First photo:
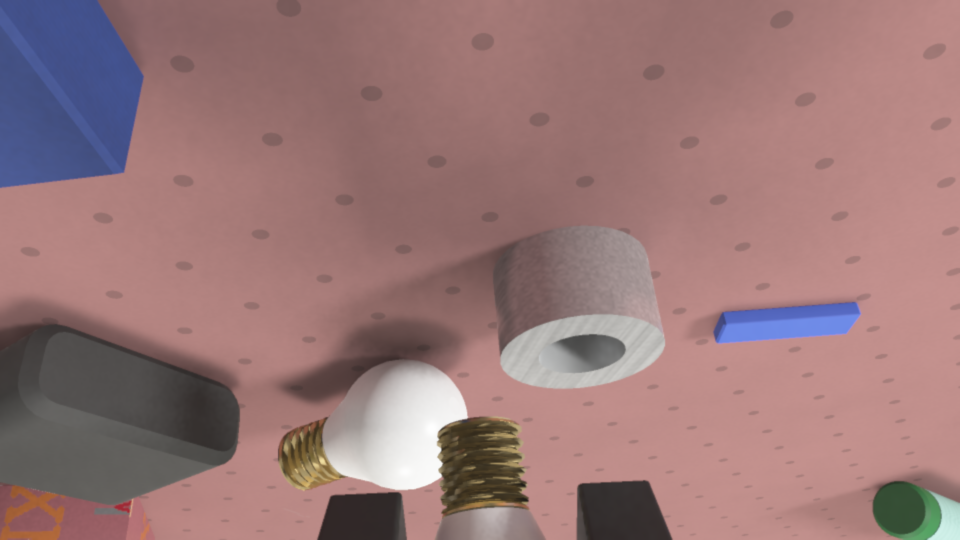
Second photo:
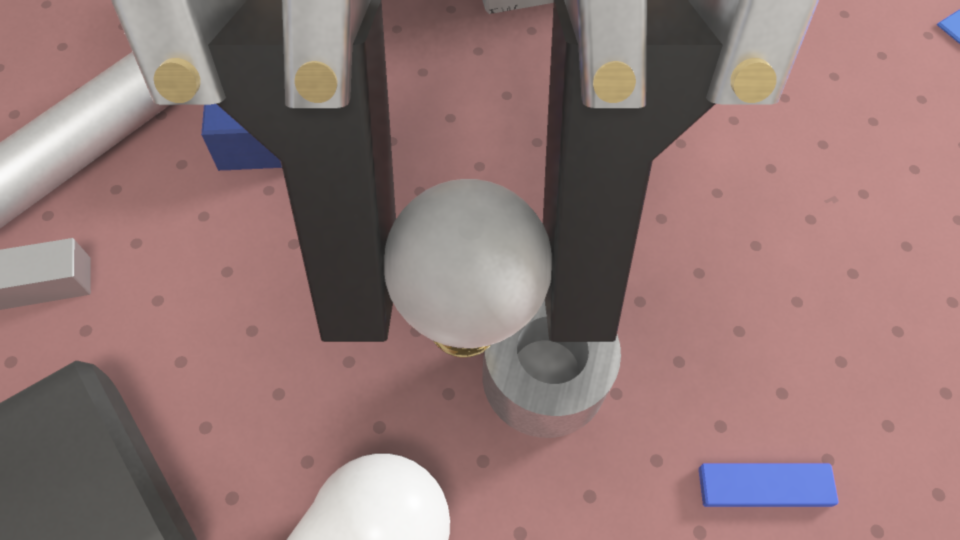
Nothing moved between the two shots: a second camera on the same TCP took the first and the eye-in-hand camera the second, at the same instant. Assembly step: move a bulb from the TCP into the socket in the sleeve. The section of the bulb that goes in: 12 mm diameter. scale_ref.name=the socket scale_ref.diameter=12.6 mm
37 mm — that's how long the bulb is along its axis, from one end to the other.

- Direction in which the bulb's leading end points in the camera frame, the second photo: [-0.04, 0.37, 0.93]

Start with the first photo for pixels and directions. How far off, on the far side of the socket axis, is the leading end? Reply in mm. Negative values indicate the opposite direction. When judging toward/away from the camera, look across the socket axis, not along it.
-2

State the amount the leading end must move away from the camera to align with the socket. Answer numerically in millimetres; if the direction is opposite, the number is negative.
+2
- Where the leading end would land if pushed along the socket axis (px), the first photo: (473, 361)
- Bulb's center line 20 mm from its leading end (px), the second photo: (466, 279)
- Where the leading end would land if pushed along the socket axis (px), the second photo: (462, 346)
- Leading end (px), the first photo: (478, 429)

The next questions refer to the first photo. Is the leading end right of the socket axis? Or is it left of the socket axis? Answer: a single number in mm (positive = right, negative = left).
-16
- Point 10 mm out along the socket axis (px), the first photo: (591, 419)
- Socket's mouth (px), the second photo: (552, 349)
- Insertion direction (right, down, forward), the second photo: [-0.03, 0.44, 0.90]
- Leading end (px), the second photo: (463, 323)
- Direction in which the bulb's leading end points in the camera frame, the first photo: [-0.08, -0.88, 0.47]

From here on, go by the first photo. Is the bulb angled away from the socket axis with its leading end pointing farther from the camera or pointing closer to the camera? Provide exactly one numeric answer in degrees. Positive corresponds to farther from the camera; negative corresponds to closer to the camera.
-4

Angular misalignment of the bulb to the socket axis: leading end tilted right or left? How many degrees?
1 degree left
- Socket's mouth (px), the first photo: (582, 354)
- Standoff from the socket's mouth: 10 mm
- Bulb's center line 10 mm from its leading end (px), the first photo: (484, 502)

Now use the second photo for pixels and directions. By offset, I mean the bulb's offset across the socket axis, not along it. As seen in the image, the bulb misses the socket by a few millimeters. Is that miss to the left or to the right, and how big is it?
To the left, 16 mm
